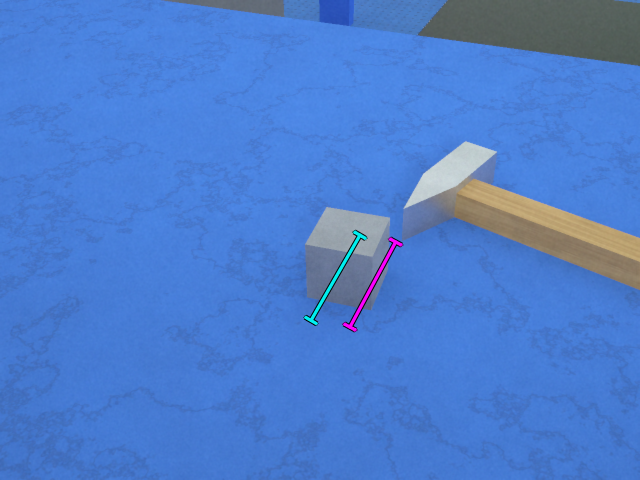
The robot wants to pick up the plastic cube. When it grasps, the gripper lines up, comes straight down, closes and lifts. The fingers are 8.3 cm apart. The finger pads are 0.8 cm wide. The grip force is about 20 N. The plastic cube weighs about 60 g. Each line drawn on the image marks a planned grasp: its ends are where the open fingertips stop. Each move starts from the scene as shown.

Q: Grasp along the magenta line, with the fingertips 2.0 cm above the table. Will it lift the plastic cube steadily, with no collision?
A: No

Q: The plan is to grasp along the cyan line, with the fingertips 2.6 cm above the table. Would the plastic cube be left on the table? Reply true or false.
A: true
